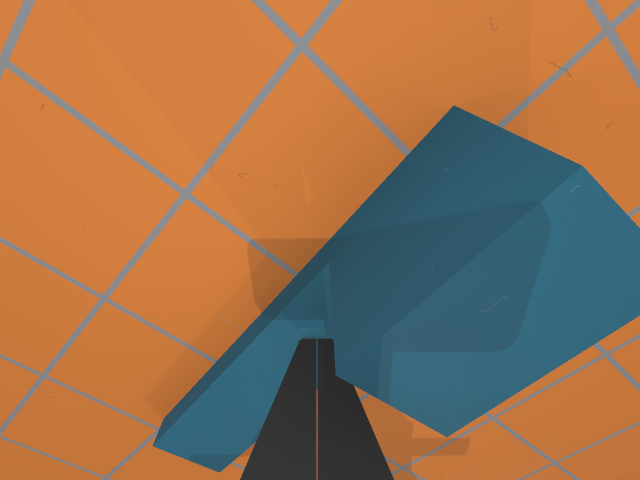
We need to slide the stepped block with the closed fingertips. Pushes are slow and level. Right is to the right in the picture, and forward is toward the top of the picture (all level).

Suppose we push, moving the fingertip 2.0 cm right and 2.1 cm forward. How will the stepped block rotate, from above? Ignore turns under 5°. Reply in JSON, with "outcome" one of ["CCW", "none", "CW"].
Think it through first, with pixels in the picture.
The push goes from (316, 343) to (387, 286).
In the picture, it goes mostly right.
The center of mass is at (369, 308). Projected to the push's height, it's at (367, 300).
The push's line passes through the center of mass.
Pushing right, through the center of mass, slides it with almost no turn.
Answer: {"outcome": "none"}
